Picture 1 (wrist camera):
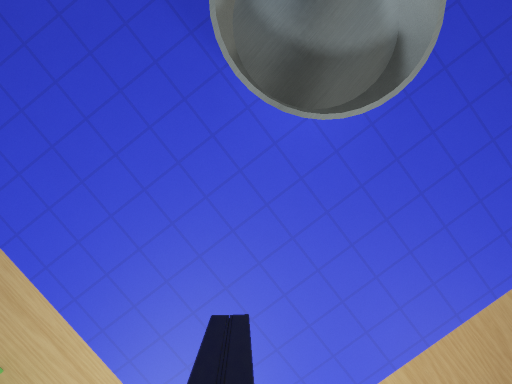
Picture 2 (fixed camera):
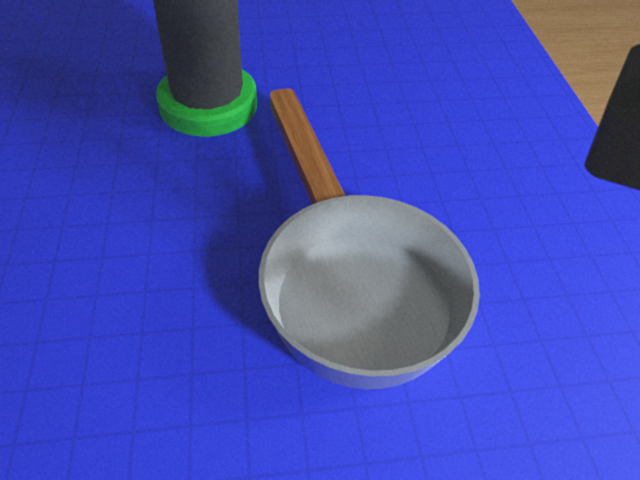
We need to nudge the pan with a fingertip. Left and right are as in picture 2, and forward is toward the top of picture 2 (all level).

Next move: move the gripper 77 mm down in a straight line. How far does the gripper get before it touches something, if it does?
All the way
